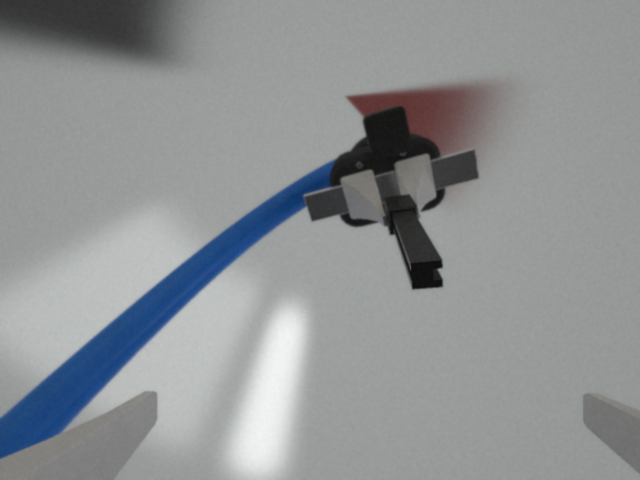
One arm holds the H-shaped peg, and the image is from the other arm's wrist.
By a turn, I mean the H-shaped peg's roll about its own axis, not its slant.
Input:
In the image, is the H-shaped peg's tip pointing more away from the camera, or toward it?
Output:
toward
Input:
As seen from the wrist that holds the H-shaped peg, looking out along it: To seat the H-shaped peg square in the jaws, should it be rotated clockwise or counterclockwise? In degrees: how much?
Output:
clockwise, 8 degrees
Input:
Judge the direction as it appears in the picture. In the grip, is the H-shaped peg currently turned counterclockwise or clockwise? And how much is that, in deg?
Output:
clockwise, 8 degrees
